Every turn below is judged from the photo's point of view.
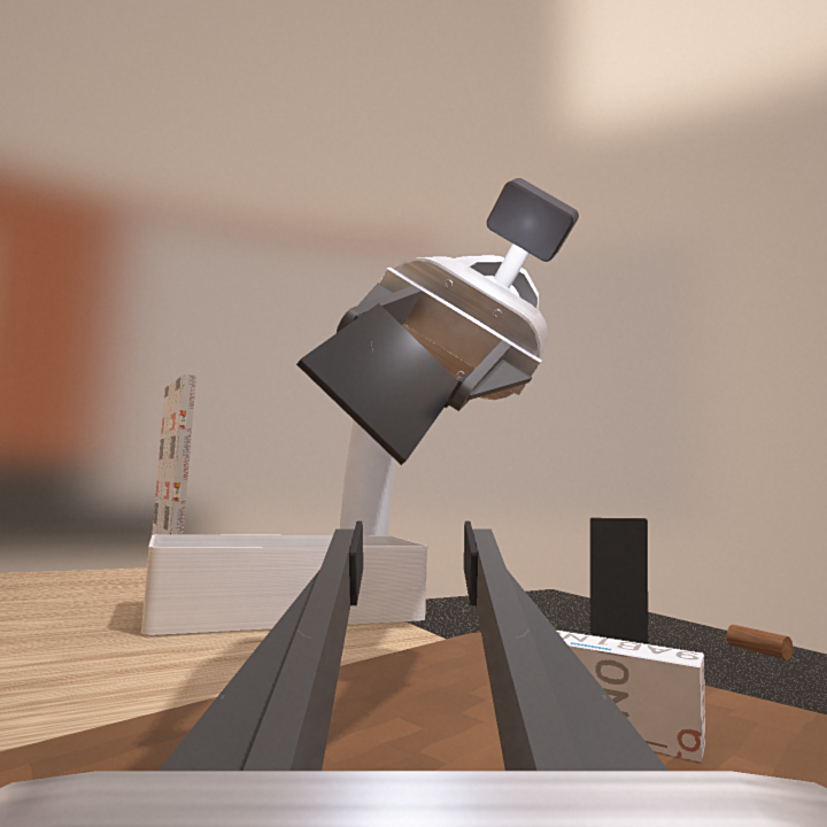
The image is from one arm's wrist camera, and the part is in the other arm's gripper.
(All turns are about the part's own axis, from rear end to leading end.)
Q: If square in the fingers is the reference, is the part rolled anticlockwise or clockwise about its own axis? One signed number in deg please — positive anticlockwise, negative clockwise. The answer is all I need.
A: -15
